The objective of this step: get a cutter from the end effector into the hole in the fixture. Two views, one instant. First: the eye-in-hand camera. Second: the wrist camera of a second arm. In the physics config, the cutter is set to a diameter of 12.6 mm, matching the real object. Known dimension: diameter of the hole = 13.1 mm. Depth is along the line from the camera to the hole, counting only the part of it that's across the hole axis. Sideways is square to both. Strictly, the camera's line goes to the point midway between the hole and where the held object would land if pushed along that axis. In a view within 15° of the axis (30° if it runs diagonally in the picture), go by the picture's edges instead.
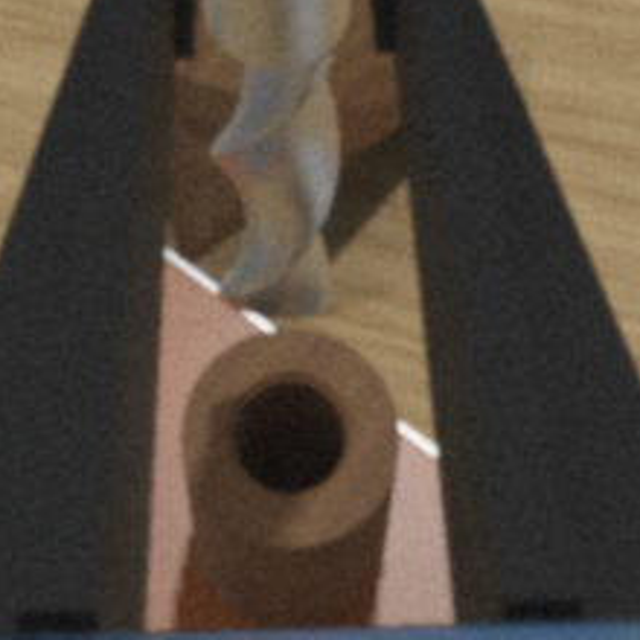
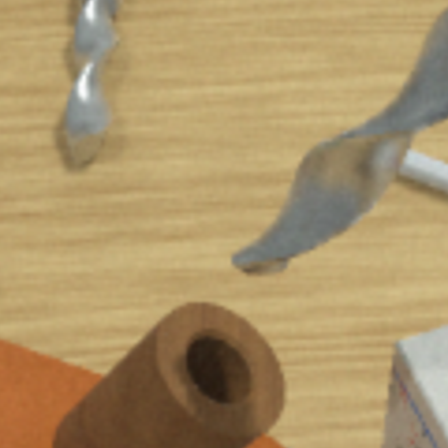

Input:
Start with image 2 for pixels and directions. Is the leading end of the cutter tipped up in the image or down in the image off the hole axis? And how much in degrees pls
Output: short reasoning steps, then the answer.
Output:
Leading end at (261, 260)
30 mm back along its center line: (377, 142)
If it were straight, that would be at (380, 150)
The difference has a component of 7.8 px up in the image
At about 7.1 px/mm, that's 7.8 / 7.1 = 1.1 mm
Its tail end leans asin(1.1 / 30) = 2° that way, so its leading end points down in the image
Answer: 2 deg down
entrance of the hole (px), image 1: (290, 434)
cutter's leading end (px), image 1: (272, 294)
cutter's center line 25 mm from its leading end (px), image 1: (274, 188)
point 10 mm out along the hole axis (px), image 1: (290, 405)
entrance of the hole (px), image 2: (222, 368)
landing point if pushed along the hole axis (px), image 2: (189, 327)
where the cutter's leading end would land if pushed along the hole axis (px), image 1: (273, 362)
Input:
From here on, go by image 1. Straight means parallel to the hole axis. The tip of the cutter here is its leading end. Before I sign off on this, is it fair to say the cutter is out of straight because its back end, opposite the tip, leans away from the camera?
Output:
Yes
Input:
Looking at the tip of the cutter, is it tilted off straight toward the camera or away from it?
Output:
Toward
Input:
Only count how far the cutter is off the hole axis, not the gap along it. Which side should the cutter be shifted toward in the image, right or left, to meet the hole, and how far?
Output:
Right, 1.9 mm
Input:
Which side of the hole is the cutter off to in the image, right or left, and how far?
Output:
Left, 1.9 mm
